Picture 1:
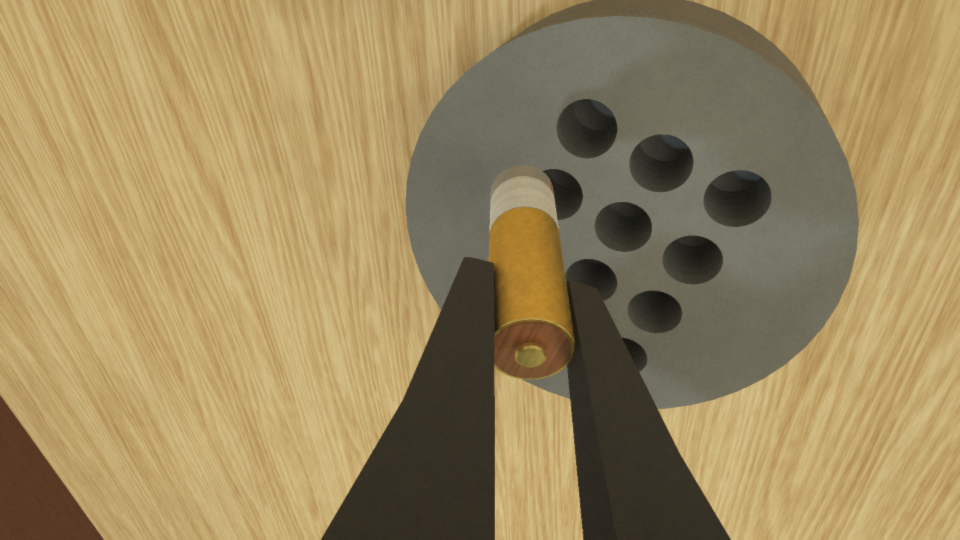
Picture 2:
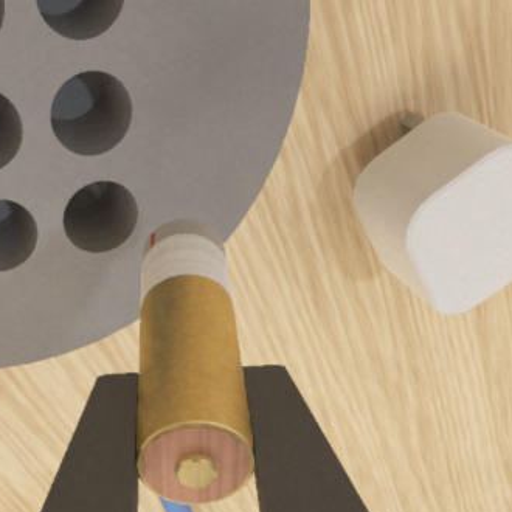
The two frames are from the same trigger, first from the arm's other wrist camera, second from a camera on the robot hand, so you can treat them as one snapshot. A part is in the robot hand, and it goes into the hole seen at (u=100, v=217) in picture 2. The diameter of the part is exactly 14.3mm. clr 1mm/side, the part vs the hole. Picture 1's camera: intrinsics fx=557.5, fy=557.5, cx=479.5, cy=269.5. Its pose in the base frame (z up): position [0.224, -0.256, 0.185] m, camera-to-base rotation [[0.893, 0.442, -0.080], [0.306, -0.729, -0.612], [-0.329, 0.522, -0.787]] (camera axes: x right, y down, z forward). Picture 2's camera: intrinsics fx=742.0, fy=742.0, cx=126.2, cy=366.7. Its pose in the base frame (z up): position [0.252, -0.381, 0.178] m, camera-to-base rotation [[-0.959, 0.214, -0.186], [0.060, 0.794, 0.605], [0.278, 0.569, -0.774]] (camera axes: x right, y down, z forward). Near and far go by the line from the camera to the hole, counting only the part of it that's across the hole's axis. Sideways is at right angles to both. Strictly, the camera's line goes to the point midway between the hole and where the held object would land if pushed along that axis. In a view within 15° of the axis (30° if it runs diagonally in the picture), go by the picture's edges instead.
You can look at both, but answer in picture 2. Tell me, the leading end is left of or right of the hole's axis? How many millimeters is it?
6.0 mm right

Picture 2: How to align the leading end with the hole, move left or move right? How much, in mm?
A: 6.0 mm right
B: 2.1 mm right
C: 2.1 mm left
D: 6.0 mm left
D

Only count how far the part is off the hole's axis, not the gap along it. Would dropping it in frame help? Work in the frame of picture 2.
Yes

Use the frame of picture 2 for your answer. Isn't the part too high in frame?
Yes

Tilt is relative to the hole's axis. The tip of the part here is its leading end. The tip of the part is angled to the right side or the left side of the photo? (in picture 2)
It is angled to the right side.

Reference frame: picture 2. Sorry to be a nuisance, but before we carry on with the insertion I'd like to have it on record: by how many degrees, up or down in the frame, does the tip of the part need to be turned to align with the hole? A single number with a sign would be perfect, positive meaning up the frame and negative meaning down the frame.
-2°

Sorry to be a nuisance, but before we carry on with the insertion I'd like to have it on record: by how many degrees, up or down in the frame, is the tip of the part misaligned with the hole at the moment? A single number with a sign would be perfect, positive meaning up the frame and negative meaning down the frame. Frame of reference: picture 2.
+2°
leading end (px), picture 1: (521, 192)
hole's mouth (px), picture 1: (586, 129)
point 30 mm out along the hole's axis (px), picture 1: (562, 172)
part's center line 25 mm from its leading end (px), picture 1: (525, 257)
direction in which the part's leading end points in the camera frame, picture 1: [0.03, -0.62, 0.78]
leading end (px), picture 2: (183, 255)
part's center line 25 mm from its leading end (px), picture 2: (188, 342)
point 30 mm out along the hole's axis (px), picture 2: (142, 286)
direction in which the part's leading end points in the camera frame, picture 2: [0.03, -0.62, 0.78]
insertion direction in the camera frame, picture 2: [-0.28, -0.57, 0.77]
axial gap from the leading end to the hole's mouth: 34.0 mm
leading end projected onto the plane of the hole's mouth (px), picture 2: (128, 181)
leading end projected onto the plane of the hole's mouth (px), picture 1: (554, 141)
